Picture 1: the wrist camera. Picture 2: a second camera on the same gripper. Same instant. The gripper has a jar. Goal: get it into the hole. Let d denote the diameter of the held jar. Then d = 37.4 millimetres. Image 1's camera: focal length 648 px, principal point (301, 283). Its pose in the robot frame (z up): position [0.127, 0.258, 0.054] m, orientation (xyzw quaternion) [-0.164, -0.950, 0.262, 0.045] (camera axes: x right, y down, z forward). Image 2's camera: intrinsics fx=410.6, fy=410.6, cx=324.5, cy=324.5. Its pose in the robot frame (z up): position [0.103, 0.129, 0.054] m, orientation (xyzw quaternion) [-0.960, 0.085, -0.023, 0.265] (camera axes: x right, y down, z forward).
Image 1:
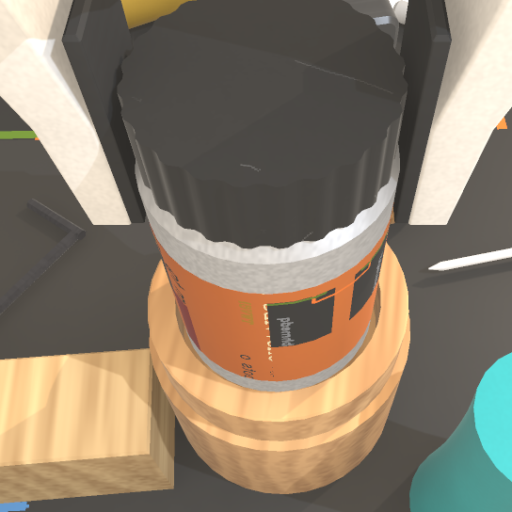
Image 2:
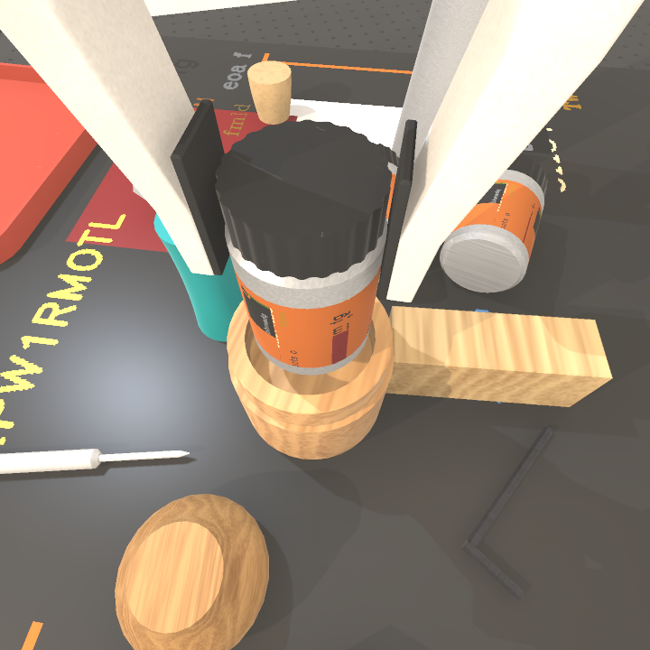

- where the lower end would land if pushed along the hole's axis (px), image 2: (311, 325)
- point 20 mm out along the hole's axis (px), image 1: (274, 239)
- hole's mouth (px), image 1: (278, 294)
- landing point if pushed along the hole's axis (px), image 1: (278, 308)
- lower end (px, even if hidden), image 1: (278, 308)
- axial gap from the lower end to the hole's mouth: 0.1 mm
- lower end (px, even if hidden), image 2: (311, 324)
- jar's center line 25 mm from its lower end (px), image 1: (273, 237)
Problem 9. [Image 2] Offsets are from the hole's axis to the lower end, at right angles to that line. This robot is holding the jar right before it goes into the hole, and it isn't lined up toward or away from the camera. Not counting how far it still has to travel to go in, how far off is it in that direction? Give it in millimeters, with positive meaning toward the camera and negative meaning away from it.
-3.1 mm
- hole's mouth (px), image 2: (310, 333)
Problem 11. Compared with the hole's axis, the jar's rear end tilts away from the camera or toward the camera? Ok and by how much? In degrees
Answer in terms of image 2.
0 degrees
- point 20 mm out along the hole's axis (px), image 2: (307, 298)
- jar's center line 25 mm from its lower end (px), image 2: (309, 277)
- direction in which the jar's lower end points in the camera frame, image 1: [0.00, 0.51, 0.86]
